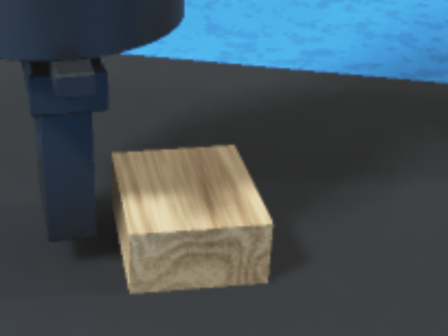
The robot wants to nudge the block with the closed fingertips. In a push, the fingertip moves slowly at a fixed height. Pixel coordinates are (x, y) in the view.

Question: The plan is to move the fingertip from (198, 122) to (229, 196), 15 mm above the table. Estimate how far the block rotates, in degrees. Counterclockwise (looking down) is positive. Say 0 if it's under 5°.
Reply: -34
